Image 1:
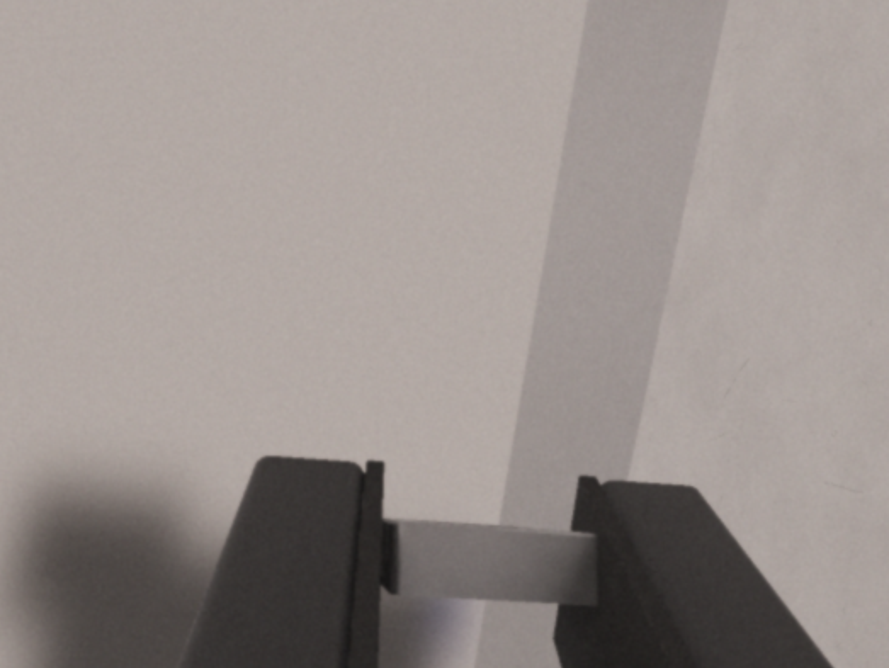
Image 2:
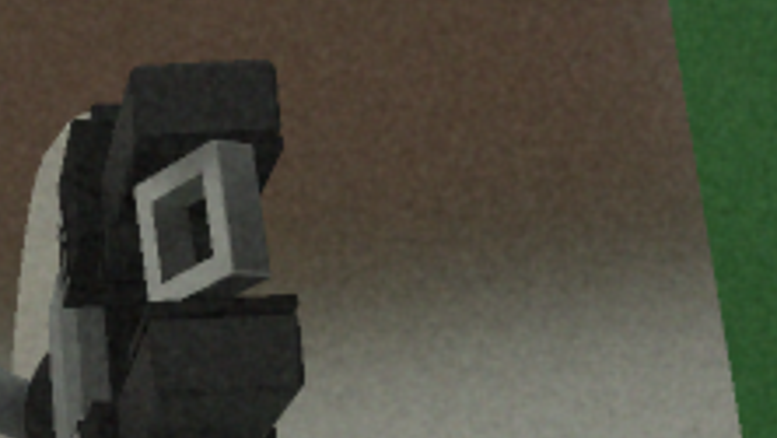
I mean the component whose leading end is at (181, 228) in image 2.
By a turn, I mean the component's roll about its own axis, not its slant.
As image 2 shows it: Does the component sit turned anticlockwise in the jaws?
yes

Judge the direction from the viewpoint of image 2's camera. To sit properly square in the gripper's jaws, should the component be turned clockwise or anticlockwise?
clockwise

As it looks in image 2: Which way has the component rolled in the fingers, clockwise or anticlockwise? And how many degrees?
5° anticlockwise
